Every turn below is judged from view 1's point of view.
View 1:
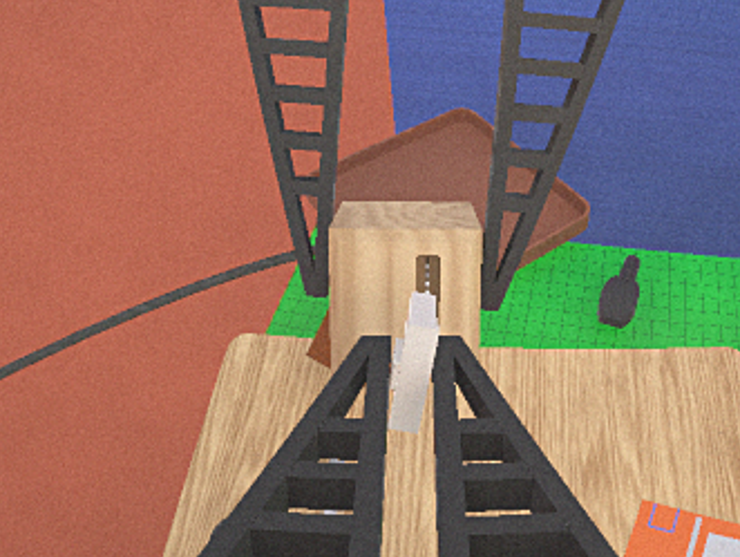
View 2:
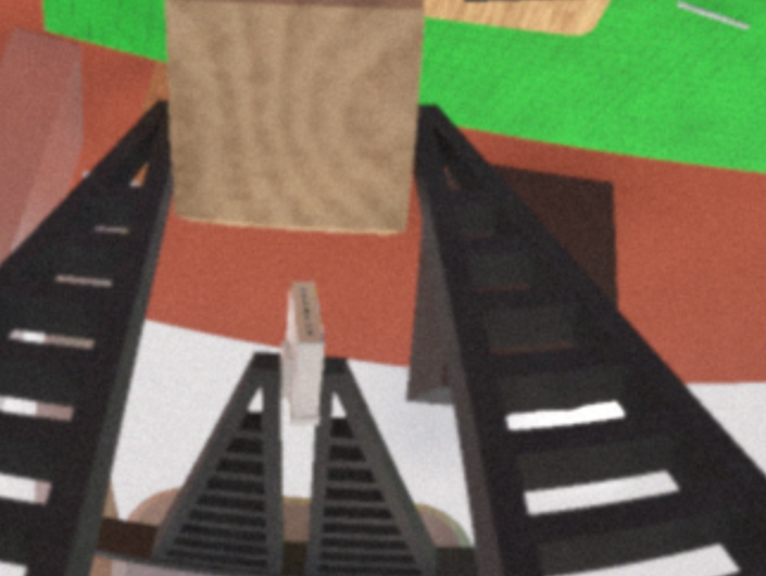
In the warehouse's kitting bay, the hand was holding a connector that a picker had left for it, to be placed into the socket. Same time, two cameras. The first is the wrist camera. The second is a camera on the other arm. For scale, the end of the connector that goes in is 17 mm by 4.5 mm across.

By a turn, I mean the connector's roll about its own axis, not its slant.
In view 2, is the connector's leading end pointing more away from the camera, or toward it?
toward

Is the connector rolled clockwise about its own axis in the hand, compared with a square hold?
yes

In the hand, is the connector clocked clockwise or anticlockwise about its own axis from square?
clockwise
